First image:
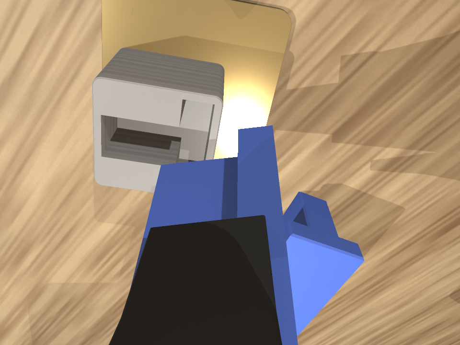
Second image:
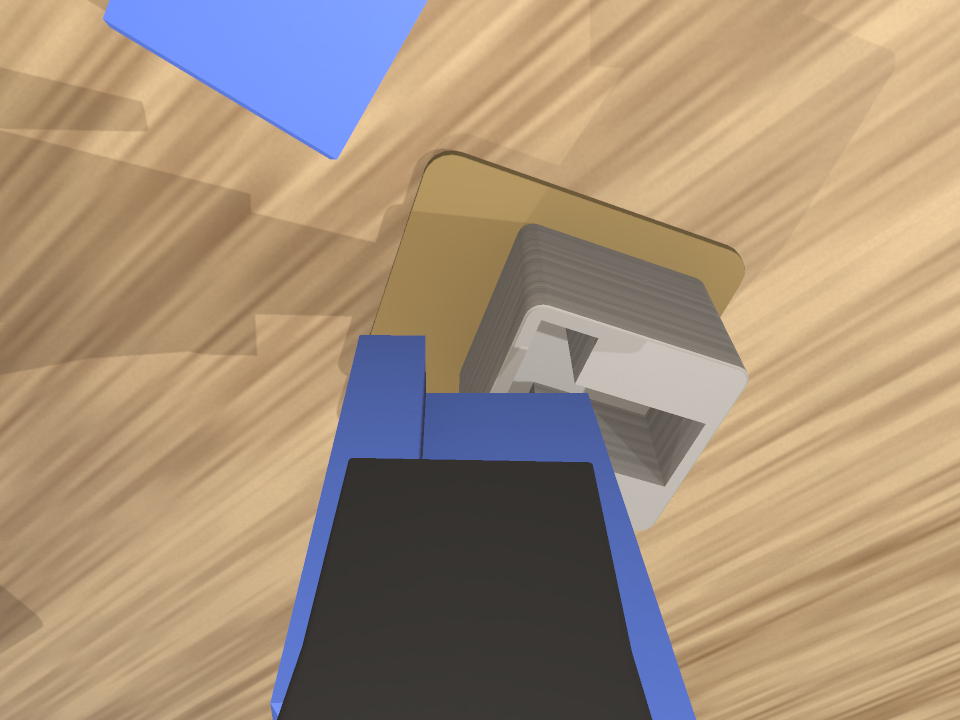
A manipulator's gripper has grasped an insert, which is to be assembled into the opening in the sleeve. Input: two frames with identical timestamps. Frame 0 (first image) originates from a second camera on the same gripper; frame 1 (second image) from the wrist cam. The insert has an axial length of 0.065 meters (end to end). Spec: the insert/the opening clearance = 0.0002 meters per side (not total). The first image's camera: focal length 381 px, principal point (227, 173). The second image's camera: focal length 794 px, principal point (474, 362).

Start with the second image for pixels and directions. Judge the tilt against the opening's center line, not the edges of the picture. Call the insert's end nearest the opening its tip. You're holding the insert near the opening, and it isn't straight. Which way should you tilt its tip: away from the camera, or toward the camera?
toward

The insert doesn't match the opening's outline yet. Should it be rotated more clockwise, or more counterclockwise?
It should be rotated more clockwise.

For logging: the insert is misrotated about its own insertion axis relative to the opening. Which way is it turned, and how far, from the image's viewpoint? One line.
counterclockwise 18.5 degrees

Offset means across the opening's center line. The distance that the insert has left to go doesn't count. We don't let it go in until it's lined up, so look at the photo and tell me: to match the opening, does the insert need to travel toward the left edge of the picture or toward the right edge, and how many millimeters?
Toward the right edge, 19.5 mm

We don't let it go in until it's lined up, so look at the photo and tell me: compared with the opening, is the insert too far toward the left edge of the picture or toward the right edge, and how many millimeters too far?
Toward the left edge, 19.5 mm

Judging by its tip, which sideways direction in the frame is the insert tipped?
Left

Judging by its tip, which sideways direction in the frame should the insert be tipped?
Right

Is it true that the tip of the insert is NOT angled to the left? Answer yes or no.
no

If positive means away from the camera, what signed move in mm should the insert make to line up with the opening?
+10.5 mm

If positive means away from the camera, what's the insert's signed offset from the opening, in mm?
-10.5 mm
